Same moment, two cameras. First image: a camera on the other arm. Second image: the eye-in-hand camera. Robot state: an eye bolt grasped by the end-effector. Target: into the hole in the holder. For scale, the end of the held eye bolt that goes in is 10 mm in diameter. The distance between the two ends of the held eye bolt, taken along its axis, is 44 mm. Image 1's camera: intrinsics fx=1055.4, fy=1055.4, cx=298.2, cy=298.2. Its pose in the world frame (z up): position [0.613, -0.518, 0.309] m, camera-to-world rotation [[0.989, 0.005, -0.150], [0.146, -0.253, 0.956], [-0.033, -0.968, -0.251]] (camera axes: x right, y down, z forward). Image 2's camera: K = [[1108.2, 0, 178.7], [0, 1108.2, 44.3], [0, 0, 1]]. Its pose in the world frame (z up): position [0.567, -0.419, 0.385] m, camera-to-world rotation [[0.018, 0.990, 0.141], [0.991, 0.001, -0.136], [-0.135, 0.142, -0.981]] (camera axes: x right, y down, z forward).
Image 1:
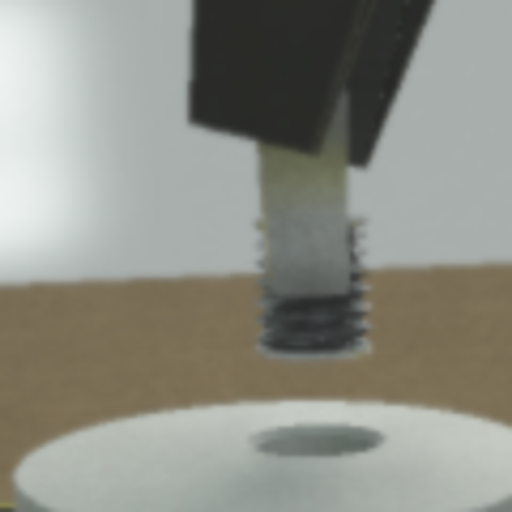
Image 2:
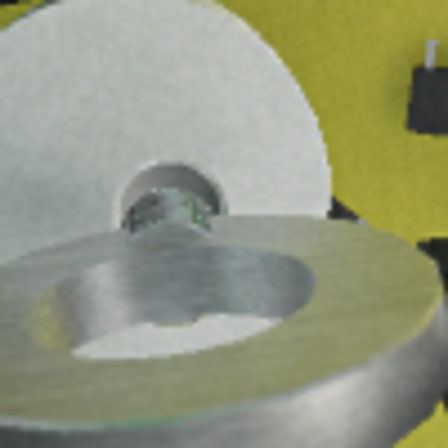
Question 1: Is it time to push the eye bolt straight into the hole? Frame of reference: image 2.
Yes. It's lined up and straight, so guide it straight in.
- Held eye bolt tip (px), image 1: (313, 352)
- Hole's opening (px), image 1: (315, 439)
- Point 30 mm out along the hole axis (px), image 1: (307, 81)
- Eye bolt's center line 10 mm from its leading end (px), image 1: (310, 233)
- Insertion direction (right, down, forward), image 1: [0.03, 0.99, 0.10]
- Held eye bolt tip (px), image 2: (170, 235)
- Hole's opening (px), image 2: (170, 214)
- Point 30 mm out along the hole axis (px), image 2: (174, 323)
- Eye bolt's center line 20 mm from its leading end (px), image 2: (173, 311)
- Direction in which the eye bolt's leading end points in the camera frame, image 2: [-0.02, -0.13, 0.99]
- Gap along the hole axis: 0.0075 m
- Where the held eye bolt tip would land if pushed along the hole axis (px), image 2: (170, 214)
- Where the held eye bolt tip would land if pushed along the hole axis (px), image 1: (315, 439)
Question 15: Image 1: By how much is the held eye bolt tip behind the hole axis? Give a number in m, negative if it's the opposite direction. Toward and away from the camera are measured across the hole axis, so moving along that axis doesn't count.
0.0000
